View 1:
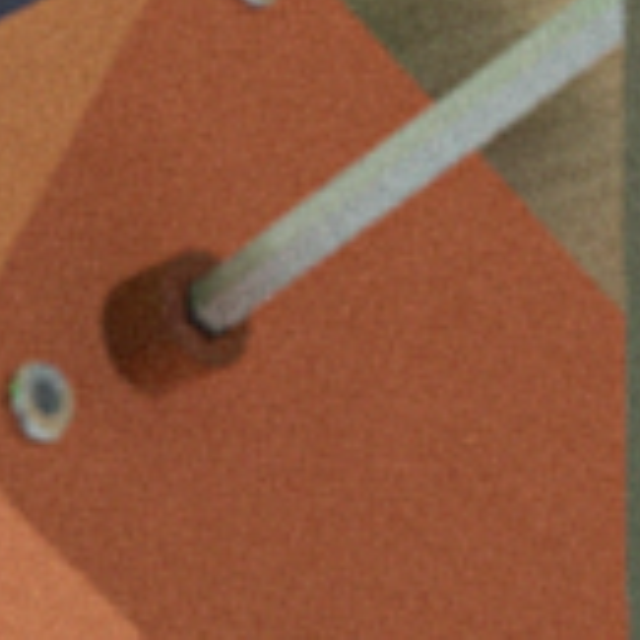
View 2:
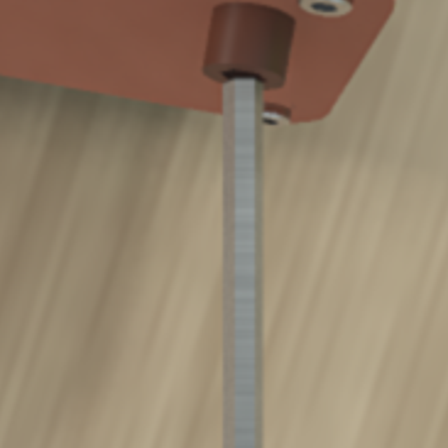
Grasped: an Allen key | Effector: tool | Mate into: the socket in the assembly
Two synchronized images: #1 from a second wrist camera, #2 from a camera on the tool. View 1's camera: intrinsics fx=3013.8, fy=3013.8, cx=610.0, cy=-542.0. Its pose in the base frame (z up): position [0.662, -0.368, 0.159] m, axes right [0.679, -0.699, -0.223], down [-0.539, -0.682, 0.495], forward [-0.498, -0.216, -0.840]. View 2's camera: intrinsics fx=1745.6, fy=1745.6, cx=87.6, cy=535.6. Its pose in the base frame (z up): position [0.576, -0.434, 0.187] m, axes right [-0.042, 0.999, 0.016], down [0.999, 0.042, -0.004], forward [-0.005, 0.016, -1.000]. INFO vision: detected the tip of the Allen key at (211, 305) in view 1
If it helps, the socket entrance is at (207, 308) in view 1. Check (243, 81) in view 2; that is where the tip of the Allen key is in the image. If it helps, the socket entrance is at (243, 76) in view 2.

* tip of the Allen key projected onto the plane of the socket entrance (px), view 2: (244, 77)
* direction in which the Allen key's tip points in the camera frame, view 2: [0.00, -1.00, 0.00]
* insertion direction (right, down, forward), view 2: [0.17, -0.98, 0.01]

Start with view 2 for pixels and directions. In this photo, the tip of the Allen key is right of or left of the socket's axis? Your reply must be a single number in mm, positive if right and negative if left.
0
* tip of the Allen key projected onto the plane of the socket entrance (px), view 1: (206, 307)
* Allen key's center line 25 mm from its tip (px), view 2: (243, 390)
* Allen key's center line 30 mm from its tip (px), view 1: (556, 52)
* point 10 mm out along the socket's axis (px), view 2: (222, 198)
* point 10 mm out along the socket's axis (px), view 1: (336, 250)
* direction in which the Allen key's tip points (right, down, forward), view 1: [-0.65, 0.57, 0.50]
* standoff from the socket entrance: 0 mm

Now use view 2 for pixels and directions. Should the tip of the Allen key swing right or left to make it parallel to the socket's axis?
right
